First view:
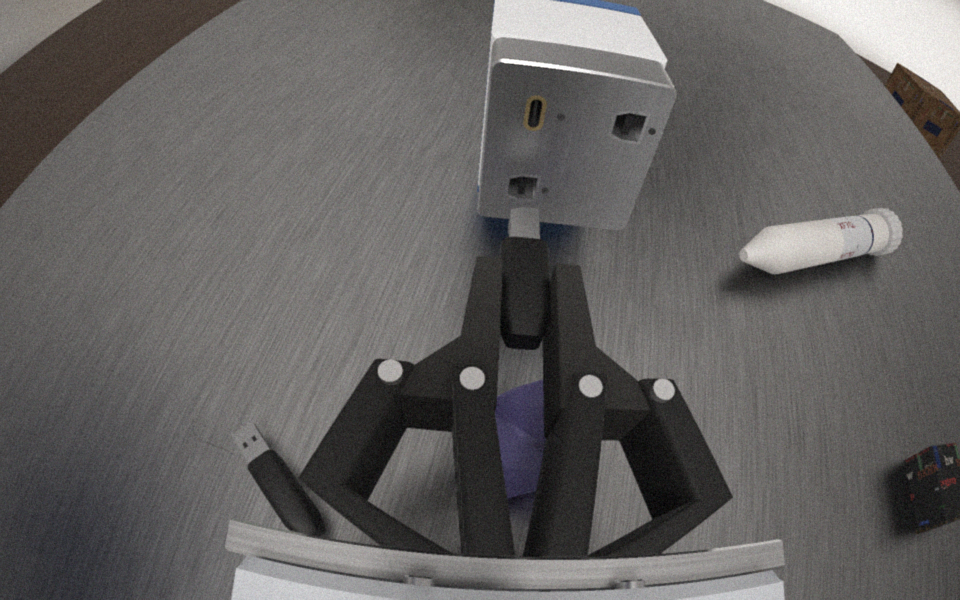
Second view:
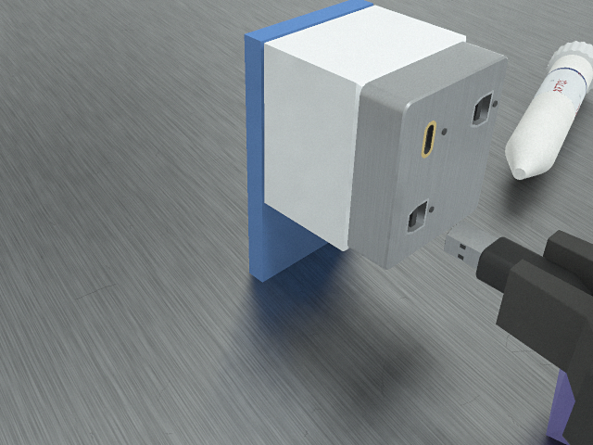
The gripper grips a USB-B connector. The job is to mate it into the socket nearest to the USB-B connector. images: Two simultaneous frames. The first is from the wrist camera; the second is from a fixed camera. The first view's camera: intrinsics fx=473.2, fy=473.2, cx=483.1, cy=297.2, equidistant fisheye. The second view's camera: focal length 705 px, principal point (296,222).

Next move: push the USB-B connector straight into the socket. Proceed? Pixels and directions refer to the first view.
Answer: Yes. It's lined up and straight, so slide it straight in.
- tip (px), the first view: (523,217)
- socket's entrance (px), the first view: (522,187)
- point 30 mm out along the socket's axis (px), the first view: (522,267)
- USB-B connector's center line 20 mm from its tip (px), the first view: (523,274)
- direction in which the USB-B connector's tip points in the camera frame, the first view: [0.05, -0.81, 0.58]
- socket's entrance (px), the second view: (416,218)
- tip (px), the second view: (452,236)
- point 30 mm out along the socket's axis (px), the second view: (507,267)
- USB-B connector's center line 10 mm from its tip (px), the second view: (482,253)
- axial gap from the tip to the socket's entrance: 12.2 mm
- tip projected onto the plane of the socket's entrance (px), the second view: (417,218)
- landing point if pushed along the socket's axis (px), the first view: (522,187)
